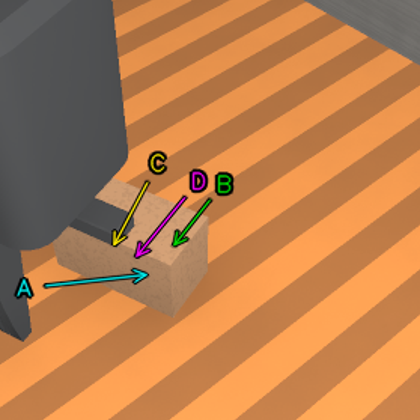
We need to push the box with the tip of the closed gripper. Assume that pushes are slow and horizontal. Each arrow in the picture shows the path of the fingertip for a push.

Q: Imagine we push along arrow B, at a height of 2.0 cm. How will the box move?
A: It slides, and turns clockwise by about 20° (seen from above).
